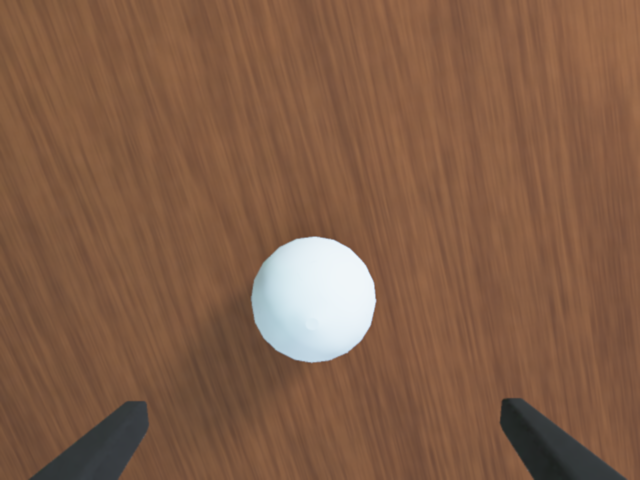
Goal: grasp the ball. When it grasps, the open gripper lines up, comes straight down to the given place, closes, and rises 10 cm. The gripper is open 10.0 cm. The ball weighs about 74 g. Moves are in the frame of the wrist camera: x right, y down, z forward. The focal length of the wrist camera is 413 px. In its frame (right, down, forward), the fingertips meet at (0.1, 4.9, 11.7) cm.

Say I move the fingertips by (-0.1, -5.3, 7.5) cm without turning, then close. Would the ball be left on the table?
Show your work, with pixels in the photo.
Open fingertips: (212, 231) and (427, 229)
Their height above the table: 4.1 cm
Way in: clear.
Between the pads: nothing. They close 0.2 cm to the side of it.
Answer: Yes.

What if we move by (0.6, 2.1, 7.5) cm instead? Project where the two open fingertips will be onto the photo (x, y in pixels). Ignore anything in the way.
(228, 390) and (442, 388)

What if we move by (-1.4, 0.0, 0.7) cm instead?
(110, 404) and (442, 402)
